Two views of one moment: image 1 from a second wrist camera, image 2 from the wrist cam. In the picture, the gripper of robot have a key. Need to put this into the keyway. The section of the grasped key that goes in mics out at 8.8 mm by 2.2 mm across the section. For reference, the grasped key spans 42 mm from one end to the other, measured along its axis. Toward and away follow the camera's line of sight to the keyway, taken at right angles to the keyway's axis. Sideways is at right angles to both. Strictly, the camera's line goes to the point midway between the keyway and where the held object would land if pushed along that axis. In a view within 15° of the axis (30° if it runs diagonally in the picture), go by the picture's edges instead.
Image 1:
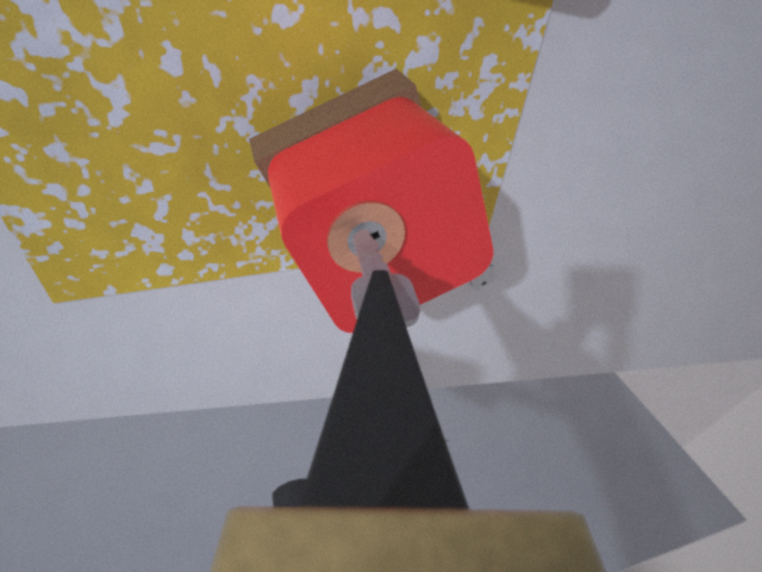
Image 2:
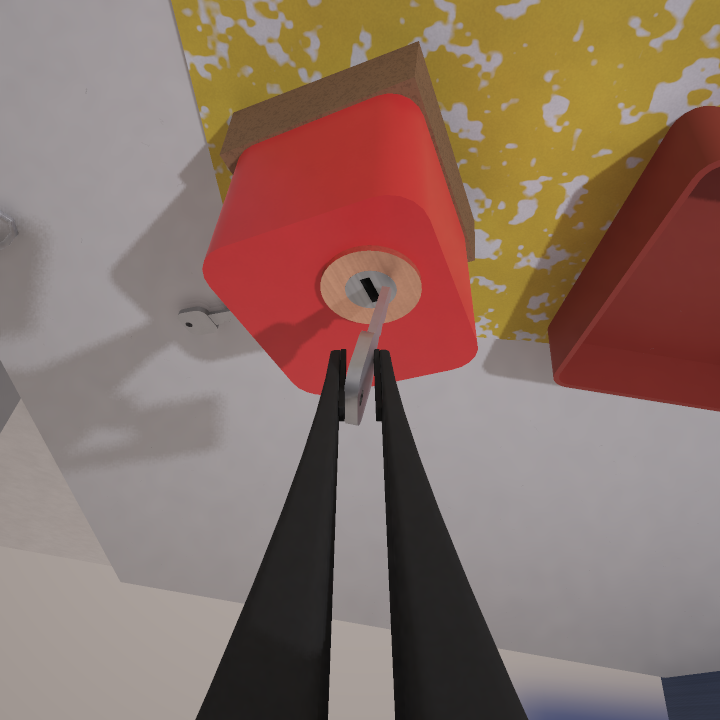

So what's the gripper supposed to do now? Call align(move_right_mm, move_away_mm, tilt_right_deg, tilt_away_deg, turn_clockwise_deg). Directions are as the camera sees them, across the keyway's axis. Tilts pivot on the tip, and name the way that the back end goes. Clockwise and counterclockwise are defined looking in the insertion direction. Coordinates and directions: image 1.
align(-0.3, 5.1, 7, -9, -23)
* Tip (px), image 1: (364, 231)
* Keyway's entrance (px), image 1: (367, 239)
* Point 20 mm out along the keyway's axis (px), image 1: (383, 270)
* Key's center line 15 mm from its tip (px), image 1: (373, 261)
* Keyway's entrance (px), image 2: (370, 290)
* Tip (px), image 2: (387, 291)
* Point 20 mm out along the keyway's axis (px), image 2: (368, 343)
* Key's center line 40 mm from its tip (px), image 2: (352, 404)
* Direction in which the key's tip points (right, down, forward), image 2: [0.23, -0.72, 0.65]
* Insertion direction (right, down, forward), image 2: [0.04, -0.78, 0.63]
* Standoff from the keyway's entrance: 2.4 mm
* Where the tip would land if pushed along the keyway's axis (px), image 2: (387, 285)
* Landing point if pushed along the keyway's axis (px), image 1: (362, 228)
